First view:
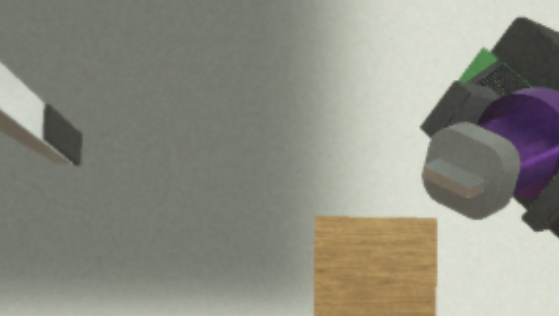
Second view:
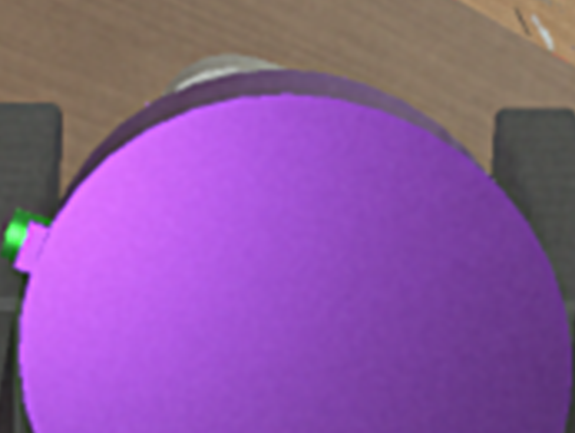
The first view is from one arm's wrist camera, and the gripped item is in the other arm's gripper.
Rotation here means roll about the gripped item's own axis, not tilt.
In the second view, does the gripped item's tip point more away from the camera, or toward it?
away
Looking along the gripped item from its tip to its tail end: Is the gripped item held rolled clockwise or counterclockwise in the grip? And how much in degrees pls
counterclockwise, 17.9 deg
